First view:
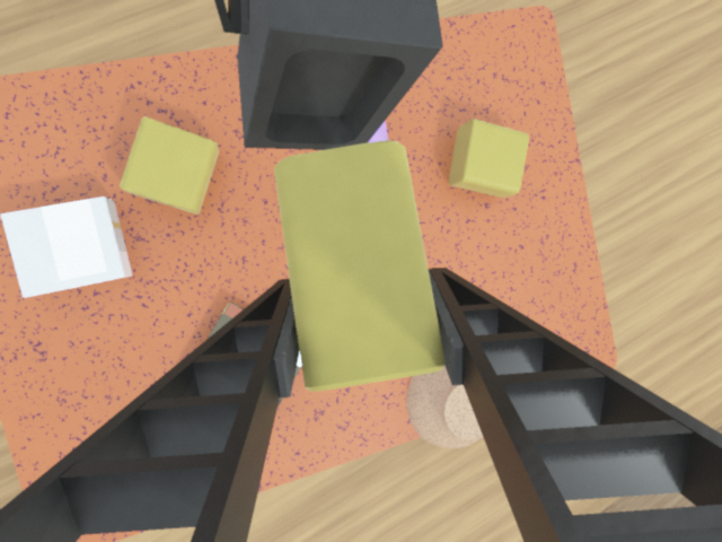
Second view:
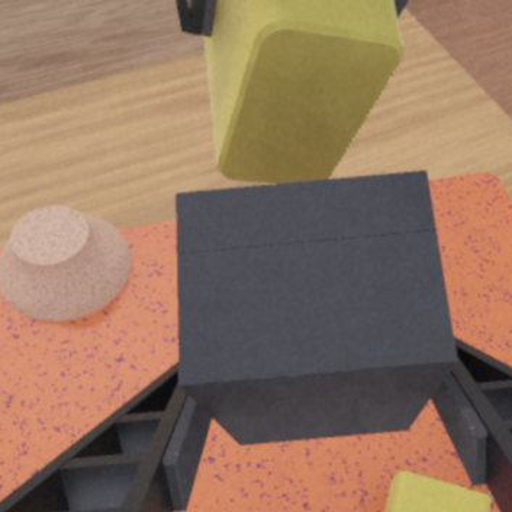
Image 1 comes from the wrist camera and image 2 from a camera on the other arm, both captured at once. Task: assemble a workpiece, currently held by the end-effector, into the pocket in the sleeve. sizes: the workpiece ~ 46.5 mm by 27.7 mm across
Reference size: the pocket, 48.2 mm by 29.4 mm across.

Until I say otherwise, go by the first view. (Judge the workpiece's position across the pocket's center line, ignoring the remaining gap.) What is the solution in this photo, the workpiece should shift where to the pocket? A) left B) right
A

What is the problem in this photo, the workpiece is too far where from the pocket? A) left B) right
B

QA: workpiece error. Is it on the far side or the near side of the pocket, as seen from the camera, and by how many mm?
Near side, 9.8 mm

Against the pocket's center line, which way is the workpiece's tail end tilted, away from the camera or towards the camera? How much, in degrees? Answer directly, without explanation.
Towards, 0.5°

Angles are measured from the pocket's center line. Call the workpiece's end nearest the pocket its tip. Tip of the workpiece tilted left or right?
Left

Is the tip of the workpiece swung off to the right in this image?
No.

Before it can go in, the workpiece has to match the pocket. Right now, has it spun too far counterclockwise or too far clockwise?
counterclockwise

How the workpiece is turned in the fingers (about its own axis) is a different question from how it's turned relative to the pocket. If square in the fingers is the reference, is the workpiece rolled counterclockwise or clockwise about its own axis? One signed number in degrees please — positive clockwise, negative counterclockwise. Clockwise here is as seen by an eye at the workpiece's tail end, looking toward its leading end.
-0.8

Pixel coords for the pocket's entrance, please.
[327, 106]

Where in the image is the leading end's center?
[344, 184]

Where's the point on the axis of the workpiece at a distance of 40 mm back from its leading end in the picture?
[371, 347]

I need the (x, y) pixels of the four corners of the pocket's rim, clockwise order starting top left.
[290, 46], [413, 59], [352, 144], [262, 141]

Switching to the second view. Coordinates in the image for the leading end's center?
[300, 122]

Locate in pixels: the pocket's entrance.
[308, 261]

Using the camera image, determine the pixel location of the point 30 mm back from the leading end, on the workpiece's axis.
[283, 3]

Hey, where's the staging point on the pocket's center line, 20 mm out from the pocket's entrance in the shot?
[300, 176]

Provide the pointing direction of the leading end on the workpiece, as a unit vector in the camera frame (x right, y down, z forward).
[0.13, 0.95, -0.28]

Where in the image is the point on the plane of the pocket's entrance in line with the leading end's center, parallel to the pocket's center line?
[311, 237]

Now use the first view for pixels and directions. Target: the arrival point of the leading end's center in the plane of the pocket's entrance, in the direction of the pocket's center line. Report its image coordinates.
[333, 86]

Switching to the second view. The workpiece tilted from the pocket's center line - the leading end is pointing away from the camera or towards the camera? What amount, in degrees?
Away, 1.4°

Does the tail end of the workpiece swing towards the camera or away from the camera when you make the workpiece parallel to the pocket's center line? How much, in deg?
Away, 1.4°
